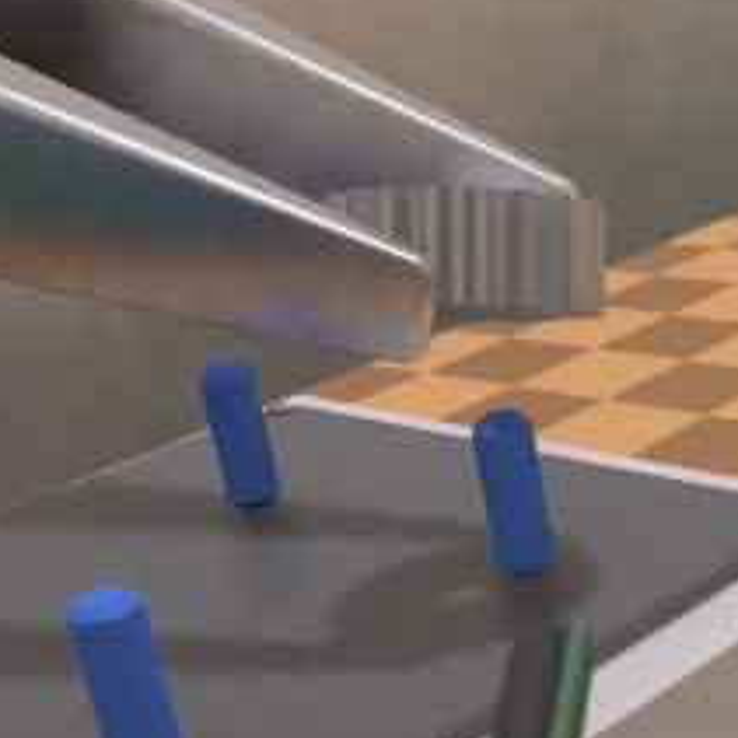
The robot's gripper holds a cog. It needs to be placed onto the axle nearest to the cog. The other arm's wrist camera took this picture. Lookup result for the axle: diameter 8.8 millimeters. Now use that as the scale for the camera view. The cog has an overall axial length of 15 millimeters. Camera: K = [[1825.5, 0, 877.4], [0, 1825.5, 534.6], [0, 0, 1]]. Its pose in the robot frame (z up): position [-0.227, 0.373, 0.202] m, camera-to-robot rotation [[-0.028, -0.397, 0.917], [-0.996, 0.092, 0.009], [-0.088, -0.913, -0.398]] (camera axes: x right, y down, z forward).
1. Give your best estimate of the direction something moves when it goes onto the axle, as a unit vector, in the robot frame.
[0.00, 0.00, -1.00]
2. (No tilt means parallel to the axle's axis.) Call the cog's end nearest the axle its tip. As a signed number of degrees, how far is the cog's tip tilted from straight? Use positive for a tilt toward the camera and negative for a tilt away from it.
+19°
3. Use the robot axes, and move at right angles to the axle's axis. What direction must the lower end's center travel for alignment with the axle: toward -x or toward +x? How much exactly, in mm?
+x, 4.9 mm
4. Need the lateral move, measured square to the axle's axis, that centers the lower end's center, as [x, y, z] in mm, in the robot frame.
[4.9, -0.9, 0.0]
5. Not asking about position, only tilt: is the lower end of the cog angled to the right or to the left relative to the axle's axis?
left
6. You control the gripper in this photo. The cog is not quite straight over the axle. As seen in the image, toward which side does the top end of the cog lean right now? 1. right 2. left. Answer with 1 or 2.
1
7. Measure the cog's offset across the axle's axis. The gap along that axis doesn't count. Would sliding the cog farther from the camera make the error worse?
No
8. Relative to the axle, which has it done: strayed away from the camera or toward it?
toward
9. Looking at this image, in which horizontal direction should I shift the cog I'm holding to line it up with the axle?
To the right.
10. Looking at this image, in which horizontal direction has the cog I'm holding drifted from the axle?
To the left.
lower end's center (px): (467, 314)
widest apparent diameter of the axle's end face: 41 px
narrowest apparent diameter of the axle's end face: 13 px
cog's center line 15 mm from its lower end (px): (466, 204)
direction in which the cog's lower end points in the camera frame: [0.00, 1.00, 0.05]
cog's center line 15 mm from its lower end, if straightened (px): (447, 207)
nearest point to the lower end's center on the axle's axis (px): (479, 303)
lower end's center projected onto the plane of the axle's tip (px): (488, 428)
